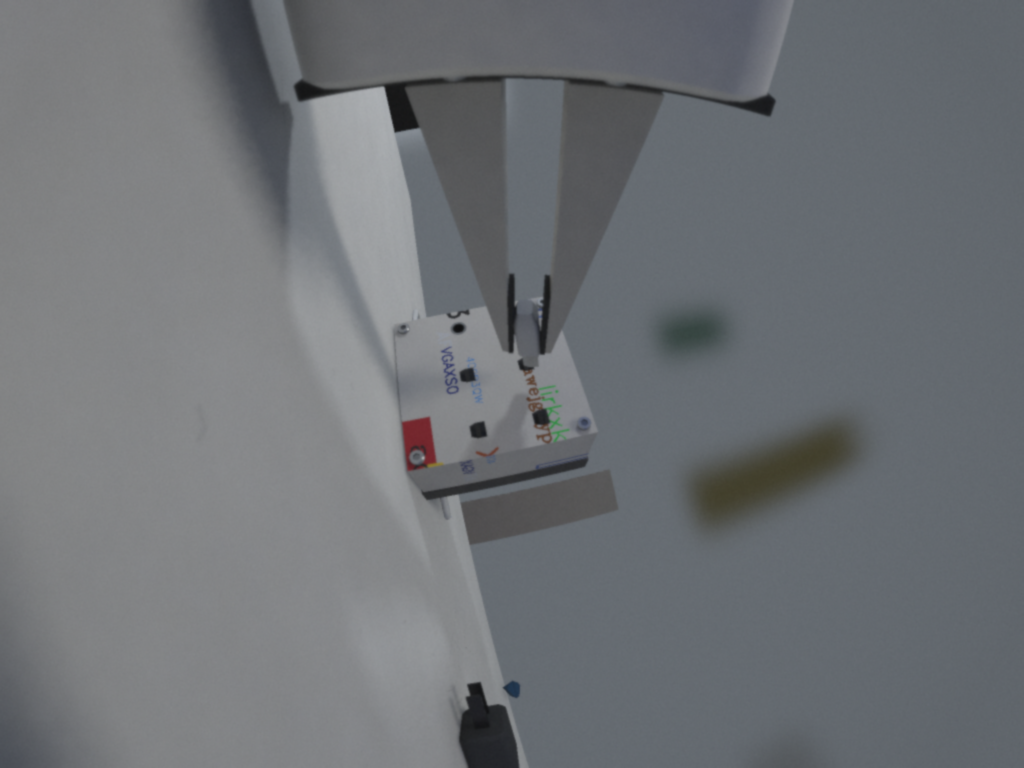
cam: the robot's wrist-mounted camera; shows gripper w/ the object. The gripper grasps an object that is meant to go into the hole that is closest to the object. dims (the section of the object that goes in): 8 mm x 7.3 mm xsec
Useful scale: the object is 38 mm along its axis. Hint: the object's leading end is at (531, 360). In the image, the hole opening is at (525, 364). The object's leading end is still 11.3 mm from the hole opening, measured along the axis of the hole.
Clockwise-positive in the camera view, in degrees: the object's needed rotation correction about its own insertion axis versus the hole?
-15°
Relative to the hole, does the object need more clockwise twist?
No.
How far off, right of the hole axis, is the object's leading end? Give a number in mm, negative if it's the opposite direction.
2.9
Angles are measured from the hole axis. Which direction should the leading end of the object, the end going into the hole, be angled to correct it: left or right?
left
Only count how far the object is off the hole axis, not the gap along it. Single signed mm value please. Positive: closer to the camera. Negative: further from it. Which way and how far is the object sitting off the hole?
5.2
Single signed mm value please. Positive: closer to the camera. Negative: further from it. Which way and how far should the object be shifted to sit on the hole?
-5.2
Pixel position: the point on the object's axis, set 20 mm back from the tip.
(528, 334)
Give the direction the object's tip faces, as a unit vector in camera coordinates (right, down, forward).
[0.11, 0.53, 0.84]
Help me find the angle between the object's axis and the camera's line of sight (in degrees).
35
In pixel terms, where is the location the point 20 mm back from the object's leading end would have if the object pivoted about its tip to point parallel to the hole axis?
(532, 335)
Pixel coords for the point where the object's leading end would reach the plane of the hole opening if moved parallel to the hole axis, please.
(530, 372)
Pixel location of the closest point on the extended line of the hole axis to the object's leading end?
(526, 351)
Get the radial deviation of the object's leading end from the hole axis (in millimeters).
6.0
